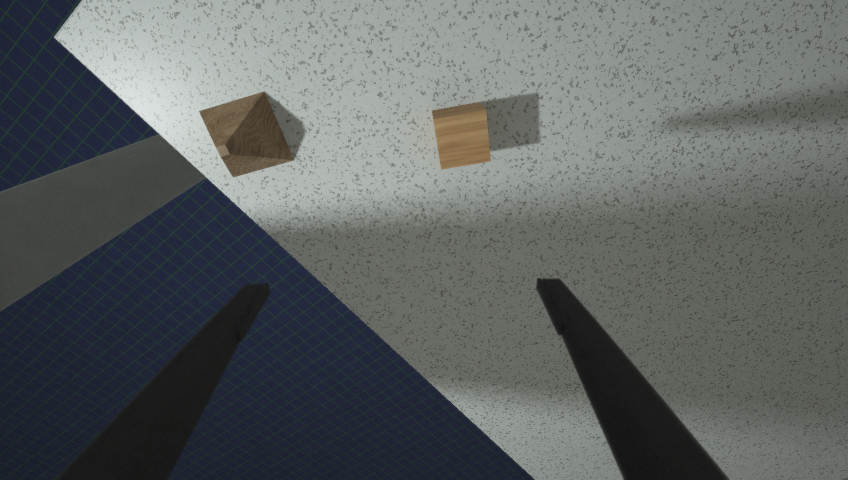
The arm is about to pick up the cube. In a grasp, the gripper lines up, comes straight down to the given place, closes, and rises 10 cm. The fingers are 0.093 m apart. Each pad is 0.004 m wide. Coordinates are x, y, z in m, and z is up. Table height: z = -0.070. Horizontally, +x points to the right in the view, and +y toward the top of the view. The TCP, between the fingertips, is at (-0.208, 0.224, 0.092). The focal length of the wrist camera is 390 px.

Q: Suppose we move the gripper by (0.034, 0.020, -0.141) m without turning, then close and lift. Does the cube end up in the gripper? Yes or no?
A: Yes

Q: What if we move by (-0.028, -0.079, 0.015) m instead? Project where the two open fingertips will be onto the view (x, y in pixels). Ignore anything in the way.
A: (222, 471) and (451, 466)

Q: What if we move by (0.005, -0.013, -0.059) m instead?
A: (324, 241) and (511, 238)

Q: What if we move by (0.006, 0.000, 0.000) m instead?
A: (287, 287) and (554, 282)

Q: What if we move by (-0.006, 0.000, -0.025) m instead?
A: (275, 253) and (504, 248)
